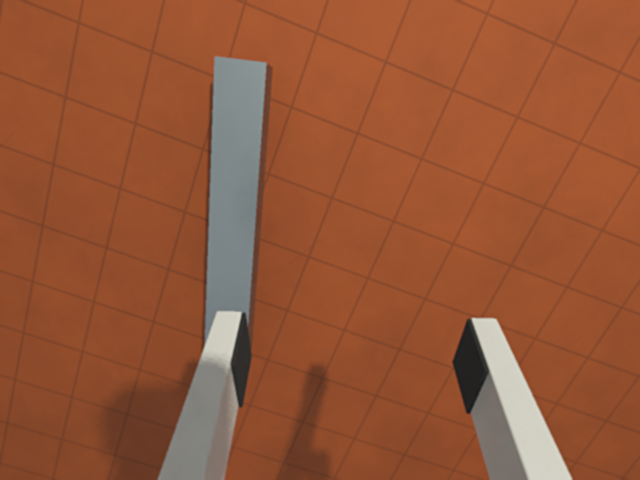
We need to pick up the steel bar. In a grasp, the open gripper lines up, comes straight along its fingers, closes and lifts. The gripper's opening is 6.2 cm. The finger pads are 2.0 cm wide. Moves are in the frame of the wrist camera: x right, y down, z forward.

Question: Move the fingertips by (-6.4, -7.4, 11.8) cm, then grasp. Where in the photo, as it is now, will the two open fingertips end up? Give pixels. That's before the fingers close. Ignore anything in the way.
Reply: (173, 161) and (280, 164)

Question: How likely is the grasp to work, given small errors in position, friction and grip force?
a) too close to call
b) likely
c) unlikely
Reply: c
